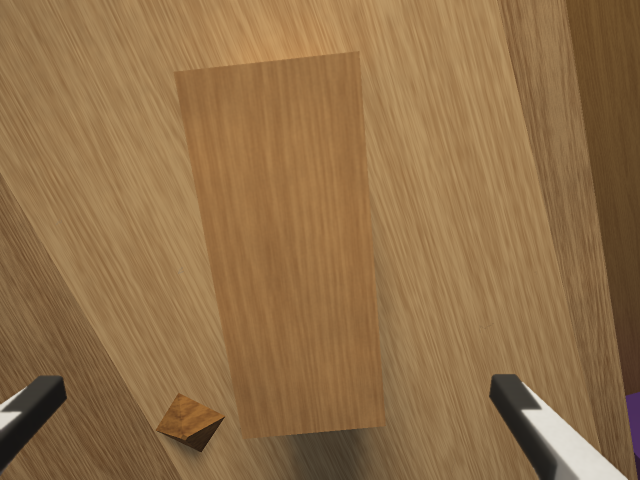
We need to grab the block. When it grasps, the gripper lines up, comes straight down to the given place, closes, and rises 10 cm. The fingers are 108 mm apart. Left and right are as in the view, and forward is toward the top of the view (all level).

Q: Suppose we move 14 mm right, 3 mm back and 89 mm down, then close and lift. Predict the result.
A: It's held firmly, and lifts cleanly.

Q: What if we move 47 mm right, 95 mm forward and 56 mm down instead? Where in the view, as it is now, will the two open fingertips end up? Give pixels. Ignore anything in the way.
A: [264, 22] and [599, 23]

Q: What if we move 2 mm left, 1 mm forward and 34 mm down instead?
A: [118, 320] and [442, 319]

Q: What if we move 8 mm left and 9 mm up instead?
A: [9, 411] and [471, 409]

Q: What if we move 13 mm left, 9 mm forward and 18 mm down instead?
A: [53, 323] and [425, 322]

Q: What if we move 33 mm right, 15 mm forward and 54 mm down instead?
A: [233, 262] and [523, 261]

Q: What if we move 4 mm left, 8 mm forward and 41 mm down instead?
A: [119, 292] and [431, 291]

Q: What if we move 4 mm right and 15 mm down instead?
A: [109, 355] and [482, 353]

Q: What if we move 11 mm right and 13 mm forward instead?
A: [104, 341] and [541, 340]
